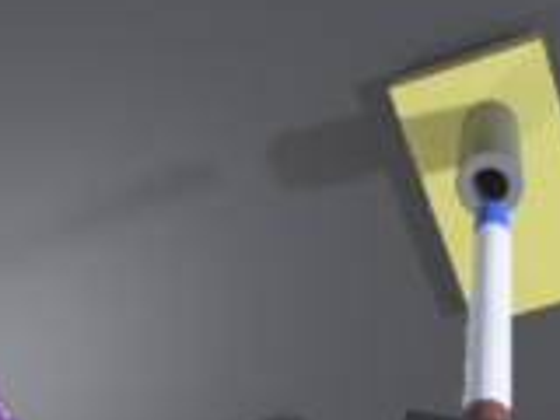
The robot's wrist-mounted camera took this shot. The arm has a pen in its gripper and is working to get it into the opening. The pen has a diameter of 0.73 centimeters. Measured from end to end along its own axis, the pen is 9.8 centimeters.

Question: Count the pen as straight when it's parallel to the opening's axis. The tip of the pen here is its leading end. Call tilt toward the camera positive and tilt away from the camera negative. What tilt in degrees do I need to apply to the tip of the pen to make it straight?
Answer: -10.4°
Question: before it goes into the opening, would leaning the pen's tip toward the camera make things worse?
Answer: yes
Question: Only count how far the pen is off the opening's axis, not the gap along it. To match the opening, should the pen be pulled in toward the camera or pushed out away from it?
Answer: Pushed out
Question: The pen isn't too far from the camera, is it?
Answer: No, it isn't.
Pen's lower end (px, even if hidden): (491, 214)
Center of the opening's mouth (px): (489, 186)
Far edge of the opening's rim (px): (489, 205)
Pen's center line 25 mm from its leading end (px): (490, 285)
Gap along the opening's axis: 23.6 mm
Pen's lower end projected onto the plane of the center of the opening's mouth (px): (492, 176)
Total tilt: 10.4 deg
